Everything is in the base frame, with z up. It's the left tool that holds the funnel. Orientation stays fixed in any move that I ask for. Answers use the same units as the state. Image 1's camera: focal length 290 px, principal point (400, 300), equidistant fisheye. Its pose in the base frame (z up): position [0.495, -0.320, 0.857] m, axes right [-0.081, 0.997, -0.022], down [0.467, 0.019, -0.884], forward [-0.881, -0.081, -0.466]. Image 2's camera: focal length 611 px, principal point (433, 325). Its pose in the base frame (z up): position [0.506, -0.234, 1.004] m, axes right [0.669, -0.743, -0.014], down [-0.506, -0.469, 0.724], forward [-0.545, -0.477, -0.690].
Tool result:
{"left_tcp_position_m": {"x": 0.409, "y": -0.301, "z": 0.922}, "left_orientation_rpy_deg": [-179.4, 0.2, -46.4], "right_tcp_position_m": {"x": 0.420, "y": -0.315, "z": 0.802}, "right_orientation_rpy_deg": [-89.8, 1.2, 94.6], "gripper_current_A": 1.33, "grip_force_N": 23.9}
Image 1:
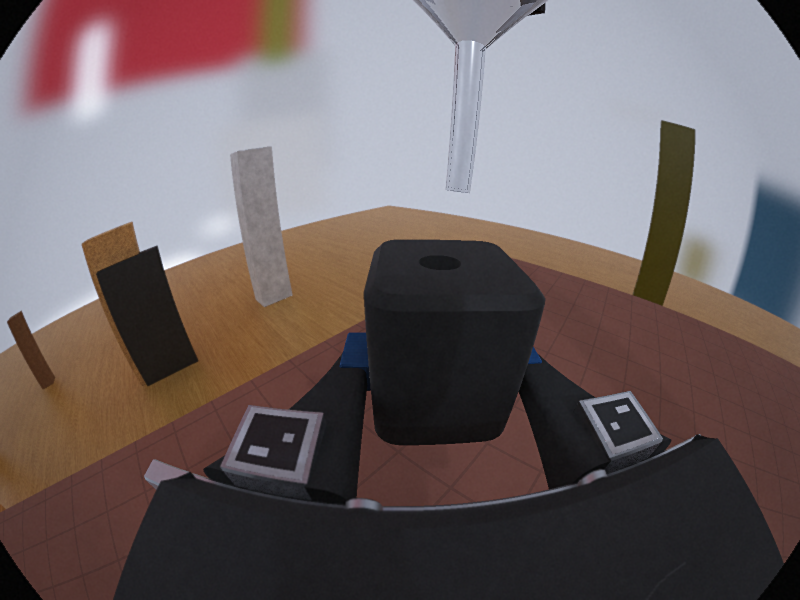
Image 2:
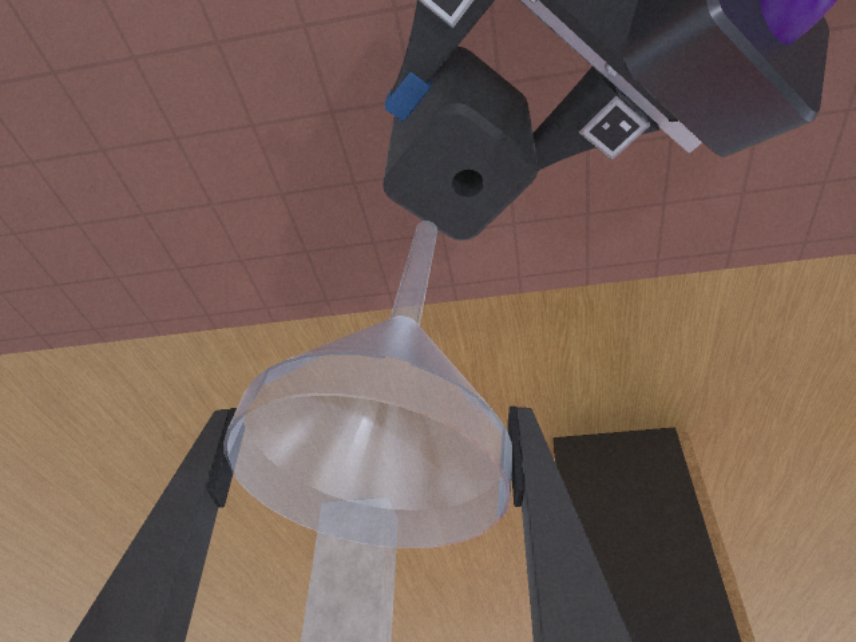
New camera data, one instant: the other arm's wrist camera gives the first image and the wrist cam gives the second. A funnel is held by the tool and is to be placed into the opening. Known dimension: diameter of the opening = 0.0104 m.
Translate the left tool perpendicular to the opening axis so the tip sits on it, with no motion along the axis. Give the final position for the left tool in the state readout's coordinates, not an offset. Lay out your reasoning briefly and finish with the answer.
Now at {"x": 0.409, "y": -0.301, "z": 0.922}
Move by {"x": 0.014, "y": -0.005, "z": 0.000}
x: 0.409 + 0.014 = 0.423
y: -0.301 - 0.005 = -0.306
z: 0.922 + 0.000 = 0.922
So: {"x": 0.423, "y": -0.306, "z": 0.922}
